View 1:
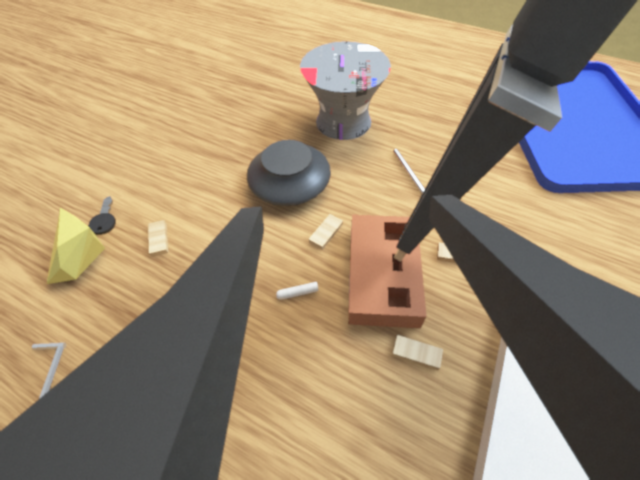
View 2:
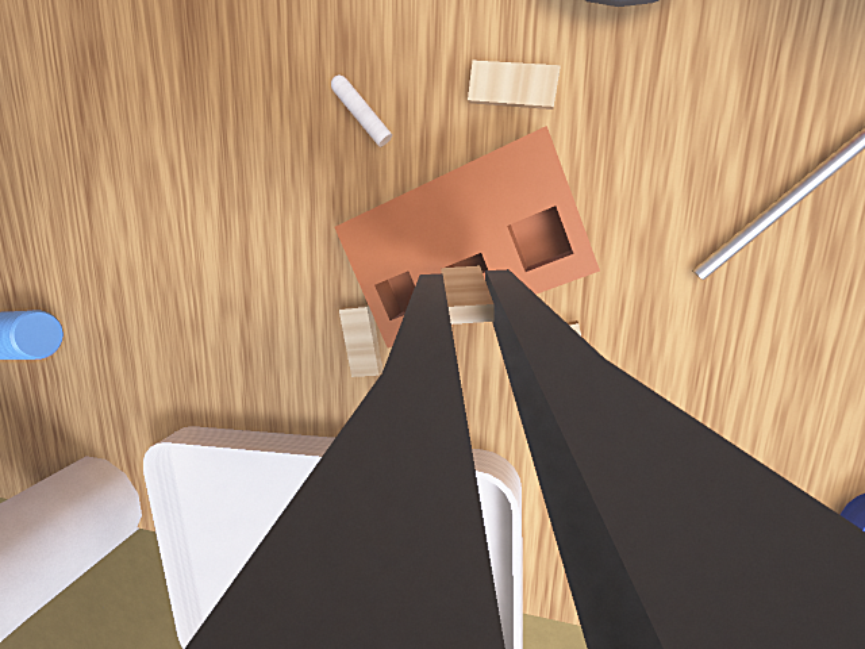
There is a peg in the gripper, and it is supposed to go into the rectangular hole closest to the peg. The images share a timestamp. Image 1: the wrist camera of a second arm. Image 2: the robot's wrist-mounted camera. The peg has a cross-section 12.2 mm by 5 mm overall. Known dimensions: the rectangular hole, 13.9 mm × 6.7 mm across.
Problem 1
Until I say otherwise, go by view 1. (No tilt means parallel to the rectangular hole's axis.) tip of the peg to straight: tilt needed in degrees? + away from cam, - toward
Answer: +13.9°
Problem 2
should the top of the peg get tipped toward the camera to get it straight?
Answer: yes
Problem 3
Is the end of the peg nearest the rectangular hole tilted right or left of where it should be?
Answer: left
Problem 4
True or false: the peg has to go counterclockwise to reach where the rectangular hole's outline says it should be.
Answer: True.
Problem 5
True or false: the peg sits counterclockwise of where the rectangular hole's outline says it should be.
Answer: False.
